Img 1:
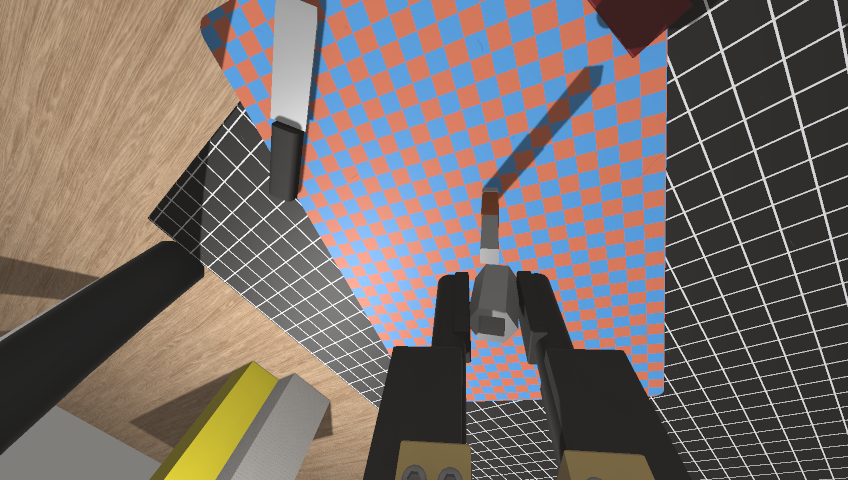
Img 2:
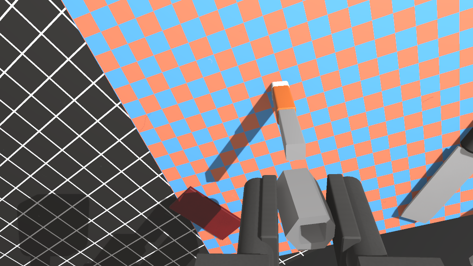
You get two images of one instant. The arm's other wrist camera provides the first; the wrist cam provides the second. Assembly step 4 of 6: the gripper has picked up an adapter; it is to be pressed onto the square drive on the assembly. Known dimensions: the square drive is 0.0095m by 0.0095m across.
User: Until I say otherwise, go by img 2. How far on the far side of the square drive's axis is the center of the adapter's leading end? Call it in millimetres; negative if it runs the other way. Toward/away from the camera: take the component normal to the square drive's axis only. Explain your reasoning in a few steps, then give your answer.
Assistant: Img 2: leading end at (294,184), square drive at (295,152)
Img 1: leading end at (497,279), square drive at (489,256)
Let g be the gap along the axis, d the offset away from img 2's camera, and s the offset to the right in img 2
s ≈ -3.9 mm
In img 2 it looks 13.4 mm out along the axis: 0.58 g + 0.82 d + 0.02 s = 13.4
In img 1 it looks 10.4 mm out along the axis: 0.58 g - 0.8 d + 0.15 s = 10.4
Solving: g = 21.1 mm, d = 1.5 mm
Answer: 1.5
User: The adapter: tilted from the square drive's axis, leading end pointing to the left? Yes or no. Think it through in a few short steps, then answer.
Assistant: Leading end at (294,184)
20 mm back along its center line: (306,218)
If it were straight, that would be at (302,218)
The difference has a component of 4.5 px to the right
At about 2.66 px/mm, that's 4.5 / 2.66 = 1.7 mm
Its rear end leans asin(1.7 / 20) = 5° that way, so its leading end points to the left
Answer: Yes
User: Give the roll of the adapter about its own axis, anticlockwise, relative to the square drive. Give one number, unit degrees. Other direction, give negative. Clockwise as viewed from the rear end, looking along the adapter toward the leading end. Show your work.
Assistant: Across its leading end, its midline runs from (273,186) to (315,181)
Matched to the square drive, that would run from (273,186) to (315,181)
So it's rolled about 0°
Answer: 0
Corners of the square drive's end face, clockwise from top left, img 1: (480,248), (499,248), (498,264), (480,263)
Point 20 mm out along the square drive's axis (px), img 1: (489,281)
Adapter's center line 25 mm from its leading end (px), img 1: (492,320)
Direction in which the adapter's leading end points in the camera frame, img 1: [0.26, -0.51, 0.82]
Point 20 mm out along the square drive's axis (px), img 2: (302,178)
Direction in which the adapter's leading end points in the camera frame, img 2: [-0.07, -0.51, 0.86]
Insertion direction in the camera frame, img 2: [0.02, -0.51, 0.86]
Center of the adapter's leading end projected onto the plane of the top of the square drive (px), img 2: (288,156)
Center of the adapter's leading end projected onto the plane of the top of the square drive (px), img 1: (496,253)
